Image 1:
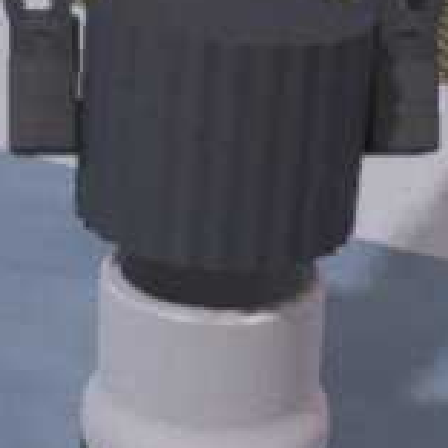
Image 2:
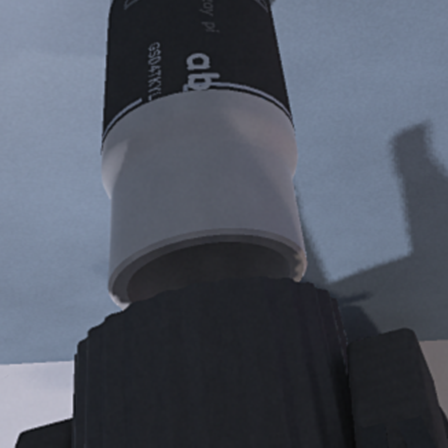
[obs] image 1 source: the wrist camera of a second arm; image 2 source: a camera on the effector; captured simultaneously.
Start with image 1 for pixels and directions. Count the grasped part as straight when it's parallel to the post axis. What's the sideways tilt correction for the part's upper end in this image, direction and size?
Left, 1.7°
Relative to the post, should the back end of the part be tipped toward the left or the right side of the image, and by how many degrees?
Toward the left side, 1.7 degrees
